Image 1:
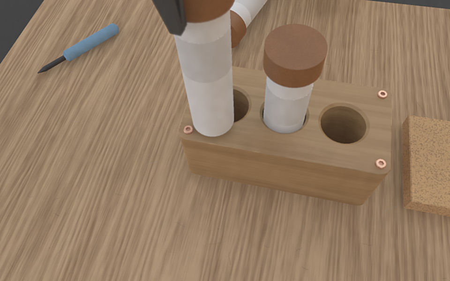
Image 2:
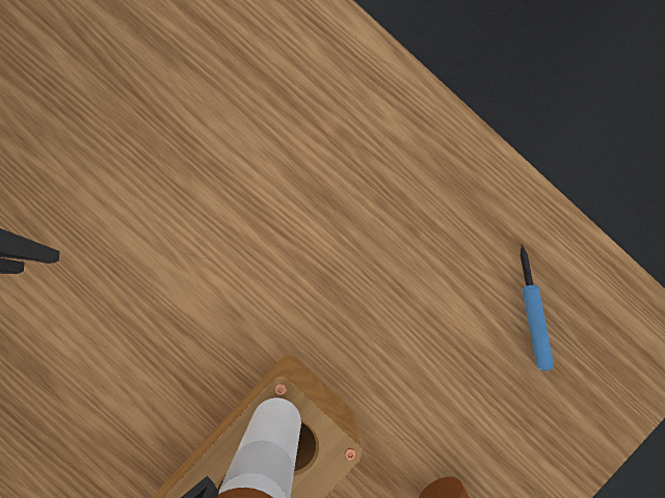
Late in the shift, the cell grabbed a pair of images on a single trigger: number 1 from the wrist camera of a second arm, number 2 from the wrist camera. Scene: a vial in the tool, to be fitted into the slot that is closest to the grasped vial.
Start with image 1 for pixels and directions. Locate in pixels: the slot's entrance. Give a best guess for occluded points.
(227, 103)
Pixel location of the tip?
(213, 119)
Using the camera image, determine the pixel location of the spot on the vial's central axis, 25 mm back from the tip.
(209, 91)
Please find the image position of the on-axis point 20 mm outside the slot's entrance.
(226, 81)
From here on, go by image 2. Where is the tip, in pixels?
(276, 421)
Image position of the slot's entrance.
(289, 447)
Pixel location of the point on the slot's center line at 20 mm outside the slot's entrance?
(285, 468)
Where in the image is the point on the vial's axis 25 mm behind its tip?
(269, 446)
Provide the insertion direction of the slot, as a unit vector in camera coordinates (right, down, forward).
[-0.01, 0.00, 1.00]
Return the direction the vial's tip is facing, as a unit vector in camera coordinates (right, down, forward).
[-0.01, 0.00, 1.00]
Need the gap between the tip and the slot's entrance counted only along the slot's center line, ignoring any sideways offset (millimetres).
1
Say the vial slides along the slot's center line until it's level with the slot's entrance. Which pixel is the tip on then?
(277, 420)
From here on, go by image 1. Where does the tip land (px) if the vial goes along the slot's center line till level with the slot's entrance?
(213, 121)
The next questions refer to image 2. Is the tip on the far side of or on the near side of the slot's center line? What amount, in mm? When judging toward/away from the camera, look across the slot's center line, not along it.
11 mm to the near side
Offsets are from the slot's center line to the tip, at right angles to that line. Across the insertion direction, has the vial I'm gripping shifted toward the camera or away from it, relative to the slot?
It has shifted toward the camera.
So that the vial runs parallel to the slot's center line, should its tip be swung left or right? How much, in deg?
0°
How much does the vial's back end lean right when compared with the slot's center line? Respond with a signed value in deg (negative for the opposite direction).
0
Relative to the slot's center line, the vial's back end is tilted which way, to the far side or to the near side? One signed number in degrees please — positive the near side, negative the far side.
0
